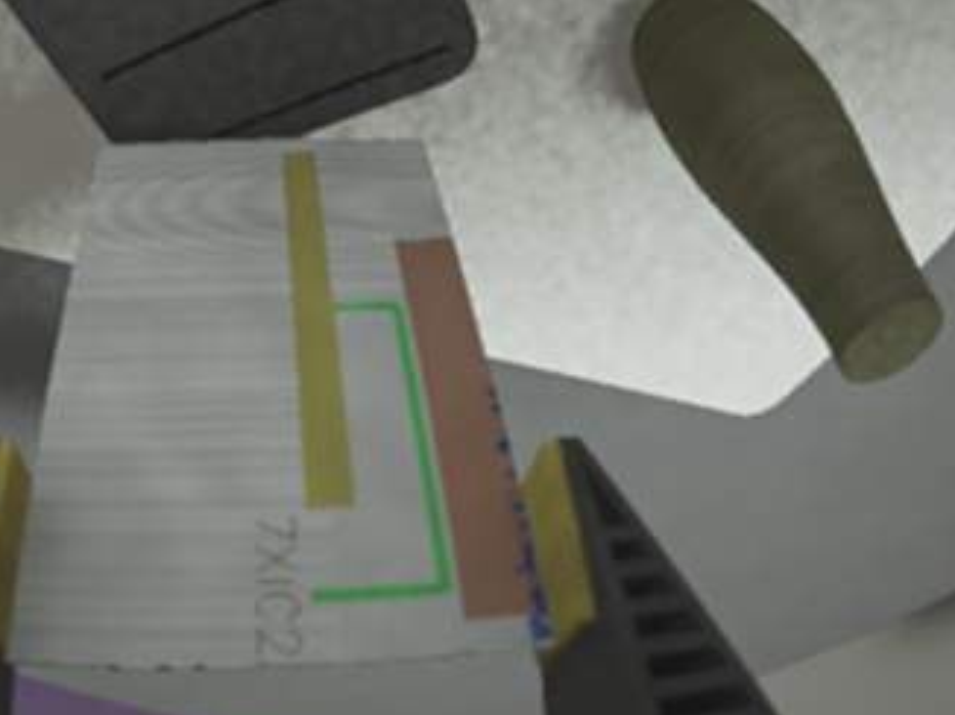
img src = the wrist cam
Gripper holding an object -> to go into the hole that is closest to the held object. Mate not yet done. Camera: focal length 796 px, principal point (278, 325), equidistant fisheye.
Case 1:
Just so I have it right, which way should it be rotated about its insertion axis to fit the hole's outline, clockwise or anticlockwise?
Anticlockwise
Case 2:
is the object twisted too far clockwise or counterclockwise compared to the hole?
clockwise
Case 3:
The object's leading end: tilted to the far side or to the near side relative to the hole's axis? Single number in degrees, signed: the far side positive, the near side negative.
+2
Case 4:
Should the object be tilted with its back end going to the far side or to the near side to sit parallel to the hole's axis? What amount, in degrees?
2 deg to the far side
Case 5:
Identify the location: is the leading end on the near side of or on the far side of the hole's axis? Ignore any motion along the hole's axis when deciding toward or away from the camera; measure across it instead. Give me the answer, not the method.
far side
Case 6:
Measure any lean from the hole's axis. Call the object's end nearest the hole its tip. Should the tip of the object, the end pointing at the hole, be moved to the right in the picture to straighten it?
Yes
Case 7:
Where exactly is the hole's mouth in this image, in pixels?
(298, 103)
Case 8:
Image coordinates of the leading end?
(262, 141)
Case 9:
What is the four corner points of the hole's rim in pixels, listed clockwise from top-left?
(164, 154), (442, 46), (444, 53), (167, 160)
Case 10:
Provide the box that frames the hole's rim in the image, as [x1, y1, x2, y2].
[164, 46, 444, 160]
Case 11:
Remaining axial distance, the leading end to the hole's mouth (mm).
7.5 mm
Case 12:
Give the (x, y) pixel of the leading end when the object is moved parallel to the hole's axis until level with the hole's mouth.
(262, 116)
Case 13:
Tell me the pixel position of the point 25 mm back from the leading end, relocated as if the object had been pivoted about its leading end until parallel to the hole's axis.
(259, 243)
